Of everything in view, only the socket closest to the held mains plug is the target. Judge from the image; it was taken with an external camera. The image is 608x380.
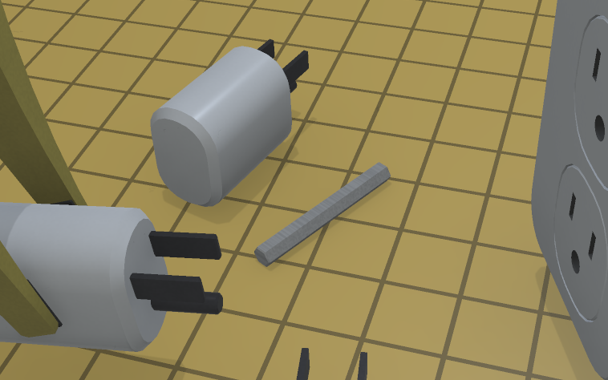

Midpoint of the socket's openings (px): [578, 242]
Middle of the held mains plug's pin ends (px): [215, 284]
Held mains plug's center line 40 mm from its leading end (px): [43, 274]
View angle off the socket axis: 71°
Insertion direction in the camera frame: [0.99, -0.11, 0.09]
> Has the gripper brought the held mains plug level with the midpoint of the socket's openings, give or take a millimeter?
No
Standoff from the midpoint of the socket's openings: 80.0 mm
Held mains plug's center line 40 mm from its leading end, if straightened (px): [25, 308]
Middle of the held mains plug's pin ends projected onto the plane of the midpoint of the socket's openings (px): [576, 240]
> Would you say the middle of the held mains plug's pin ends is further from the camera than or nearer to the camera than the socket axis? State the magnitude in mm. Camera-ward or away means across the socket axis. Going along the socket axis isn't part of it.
Further, 1.1 mm
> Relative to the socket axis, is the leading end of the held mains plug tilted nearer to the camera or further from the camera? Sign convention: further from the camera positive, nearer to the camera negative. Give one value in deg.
-16
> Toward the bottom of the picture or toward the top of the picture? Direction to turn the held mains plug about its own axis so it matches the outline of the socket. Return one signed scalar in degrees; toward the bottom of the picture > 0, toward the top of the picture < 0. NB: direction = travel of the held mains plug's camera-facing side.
0
